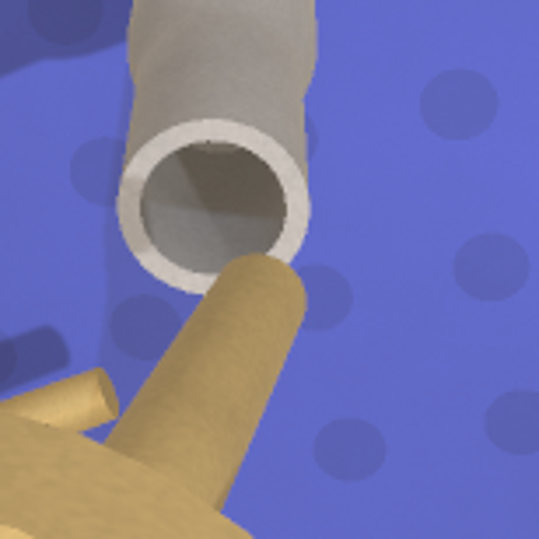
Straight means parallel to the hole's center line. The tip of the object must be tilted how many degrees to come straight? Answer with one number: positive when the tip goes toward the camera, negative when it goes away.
+3.1°
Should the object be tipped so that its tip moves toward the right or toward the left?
Its tip should move toward the left.
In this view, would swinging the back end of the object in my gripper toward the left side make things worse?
Yes
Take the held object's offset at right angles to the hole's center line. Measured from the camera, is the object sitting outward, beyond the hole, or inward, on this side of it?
Inward
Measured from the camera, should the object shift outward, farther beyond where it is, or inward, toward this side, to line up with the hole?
Outward
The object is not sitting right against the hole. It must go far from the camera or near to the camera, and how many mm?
Far from the camera, by 4.4 mm.
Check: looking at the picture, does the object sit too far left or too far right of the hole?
Too far right
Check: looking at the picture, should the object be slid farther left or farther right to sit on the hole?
Farther left
